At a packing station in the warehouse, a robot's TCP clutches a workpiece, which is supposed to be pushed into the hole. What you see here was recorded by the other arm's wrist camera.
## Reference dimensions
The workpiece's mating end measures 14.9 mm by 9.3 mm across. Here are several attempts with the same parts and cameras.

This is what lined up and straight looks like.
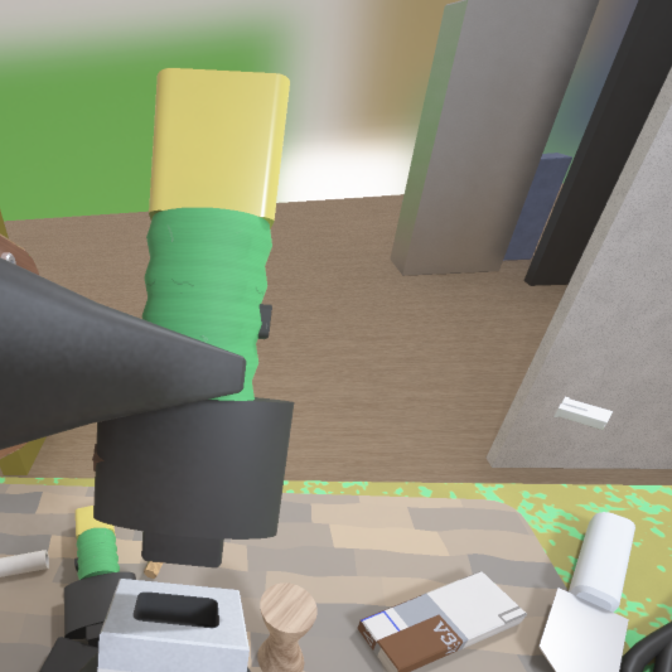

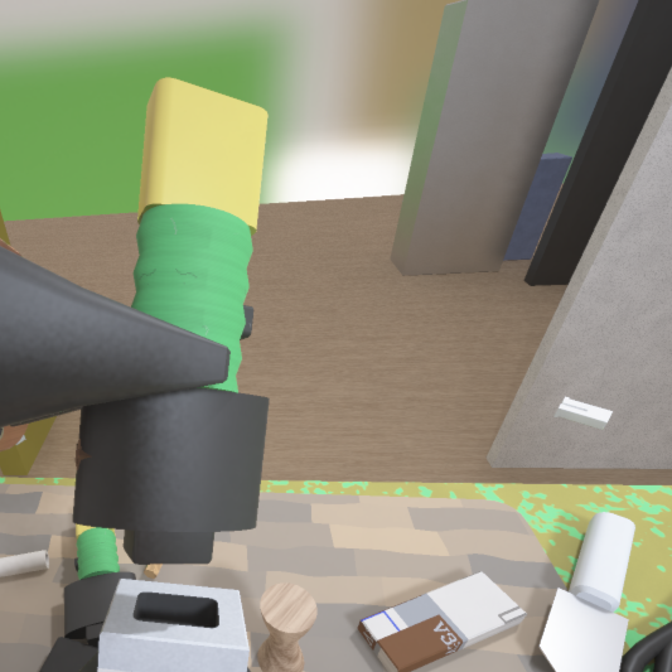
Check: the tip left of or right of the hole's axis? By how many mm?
left, 2.8 mm

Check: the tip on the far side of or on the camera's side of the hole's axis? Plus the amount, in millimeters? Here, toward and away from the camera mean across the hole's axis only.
camera's side, 3.9 mm

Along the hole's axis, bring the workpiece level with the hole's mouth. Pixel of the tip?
(161, 618)
